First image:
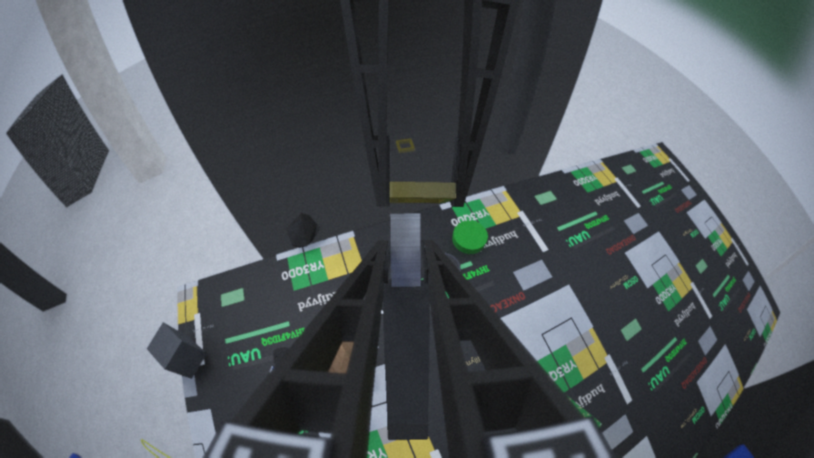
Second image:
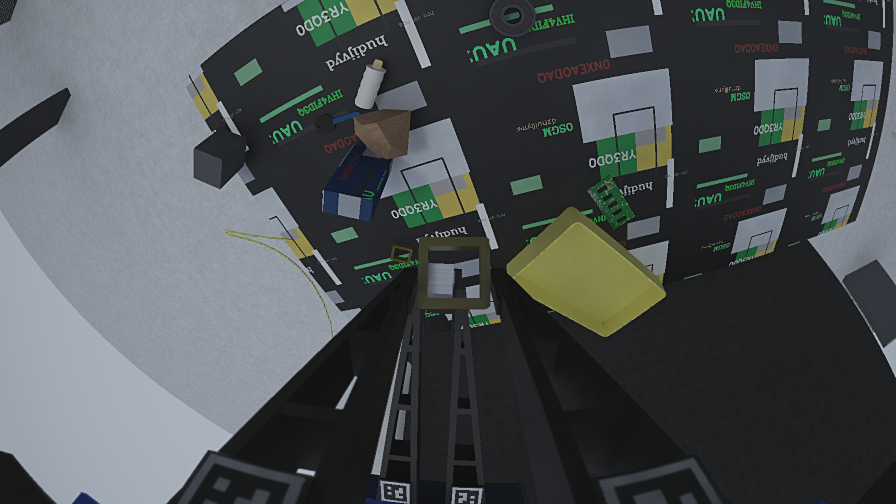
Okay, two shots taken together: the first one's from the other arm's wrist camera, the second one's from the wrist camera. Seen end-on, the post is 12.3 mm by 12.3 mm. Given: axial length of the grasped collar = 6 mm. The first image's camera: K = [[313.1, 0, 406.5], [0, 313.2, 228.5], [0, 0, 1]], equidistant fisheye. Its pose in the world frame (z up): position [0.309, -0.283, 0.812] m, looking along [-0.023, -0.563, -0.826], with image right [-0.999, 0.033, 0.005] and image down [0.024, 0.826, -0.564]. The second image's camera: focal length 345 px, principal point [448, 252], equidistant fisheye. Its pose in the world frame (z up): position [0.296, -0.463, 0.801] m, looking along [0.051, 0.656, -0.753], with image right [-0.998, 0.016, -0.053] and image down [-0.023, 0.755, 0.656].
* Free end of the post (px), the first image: [405, 213]
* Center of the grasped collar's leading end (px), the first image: [420, 200]
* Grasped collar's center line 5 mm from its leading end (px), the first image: [420, 189]
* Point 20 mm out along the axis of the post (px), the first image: [404, 168]
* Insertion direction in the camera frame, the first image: [0.01, 1.00, 0.04]
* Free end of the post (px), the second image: [437, 278]
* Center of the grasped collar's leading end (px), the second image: [454, 274]
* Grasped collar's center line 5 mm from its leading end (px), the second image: [454, 272]
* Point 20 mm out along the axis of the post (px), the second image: [434, 270]
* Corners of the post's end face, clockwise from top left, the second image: [423, 262], [453, 264], [452, 294], [421, 292]
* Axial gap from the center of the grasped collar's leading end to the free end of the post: 0.006 m
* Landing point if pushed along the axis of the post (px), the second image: [454, 276]
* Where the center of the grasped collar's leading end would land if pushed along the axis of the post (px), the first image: [420, 213]
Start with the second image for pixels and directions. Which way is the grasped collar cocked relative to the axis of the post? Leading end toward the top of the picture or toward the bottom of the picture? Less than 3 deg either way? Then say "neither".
neither
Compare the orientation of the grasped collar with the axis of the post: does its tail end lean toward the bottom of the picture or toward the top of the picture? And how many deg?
Up, 2 deg
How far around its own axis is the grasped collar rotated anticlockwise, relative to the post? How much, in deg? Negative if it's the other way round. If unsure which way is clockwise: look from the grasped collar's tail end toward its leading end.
+2
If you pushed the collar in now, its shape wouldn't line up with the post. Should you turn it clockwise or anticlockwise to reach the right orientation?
Turn it clockwise.
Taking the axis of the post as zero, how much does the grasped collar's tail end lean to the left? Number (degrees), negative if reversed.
-1
